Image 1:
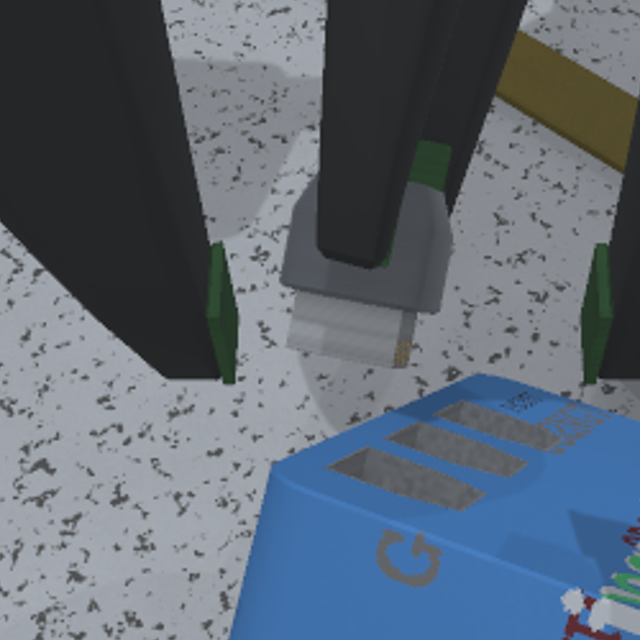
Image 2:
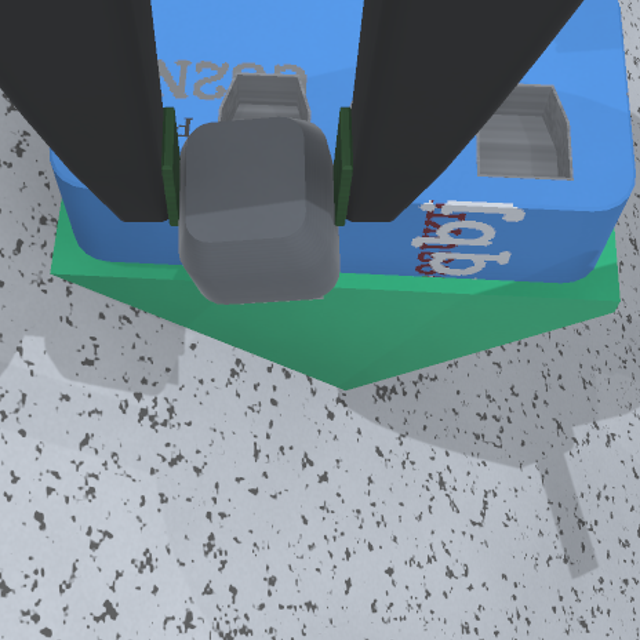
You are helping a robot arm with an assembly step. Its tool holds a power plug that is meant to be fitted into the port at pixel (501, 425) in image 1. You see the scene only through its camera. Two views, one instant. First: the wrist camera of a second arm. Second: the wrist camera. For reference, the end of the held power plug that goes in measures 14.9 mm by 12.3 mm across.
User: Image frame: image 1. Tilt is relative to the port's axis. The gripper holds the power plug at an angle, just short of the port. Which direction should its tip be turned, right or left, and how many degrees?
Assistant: Left, 4 degrees
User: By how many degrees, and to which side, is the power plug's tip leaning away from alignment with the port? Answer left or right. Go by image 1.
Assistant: 4 degrees, right
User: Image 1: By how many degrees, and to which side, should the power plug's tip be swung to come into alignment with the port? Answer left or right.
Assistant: 4 degrees, left
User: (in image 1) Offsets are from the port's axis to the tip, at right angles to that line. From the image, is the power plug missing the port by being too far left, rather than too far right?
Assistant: Yes
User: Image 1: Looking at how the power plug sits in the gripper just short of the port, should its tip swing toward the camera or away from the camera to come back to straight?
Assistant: Its tip should swing 9° away from the camera.
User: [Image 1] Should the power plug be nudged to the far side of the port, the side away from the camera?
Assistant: No
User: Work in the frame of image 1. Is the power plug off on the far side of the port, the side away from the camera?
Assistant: Yes
